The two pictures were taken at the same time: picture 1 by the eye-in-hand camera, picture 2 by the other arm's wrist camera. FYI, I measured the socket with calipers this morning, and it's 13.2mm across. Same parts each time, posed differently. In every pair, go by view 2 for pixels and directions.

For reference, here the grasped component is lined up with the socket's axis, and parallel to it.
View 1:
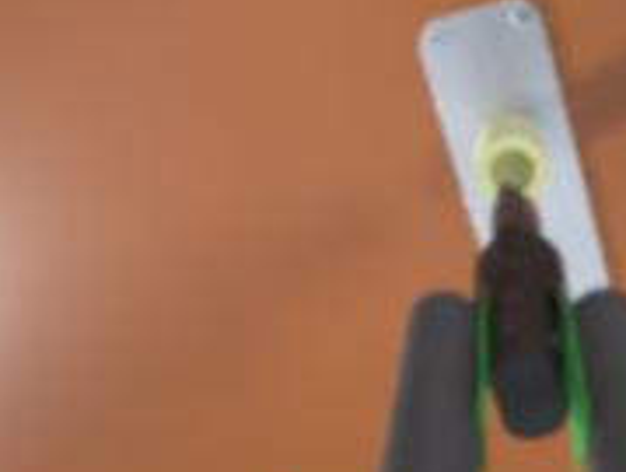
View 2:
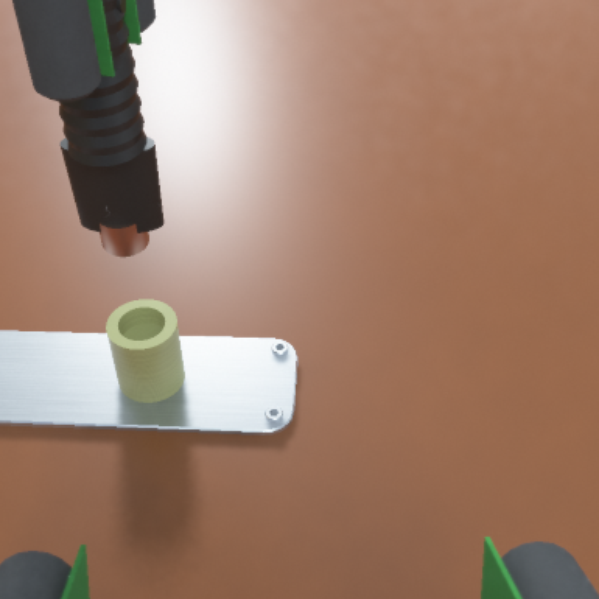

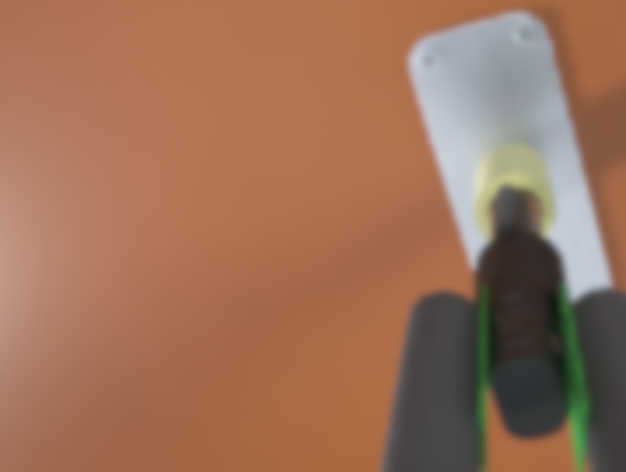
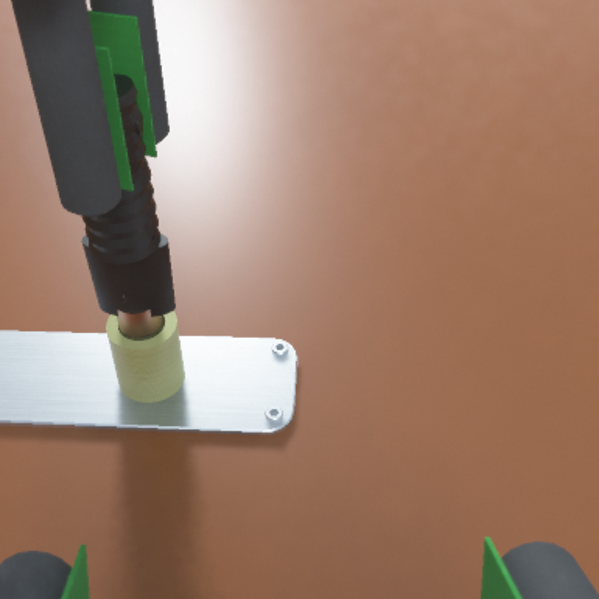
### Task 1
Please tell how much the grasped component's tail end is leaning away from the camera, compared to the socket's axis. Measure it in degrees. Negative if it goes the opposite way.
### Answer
0
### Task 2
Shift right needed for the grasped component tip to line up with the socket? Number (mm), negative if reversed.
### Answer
0
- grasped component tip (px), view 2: (140, 322)
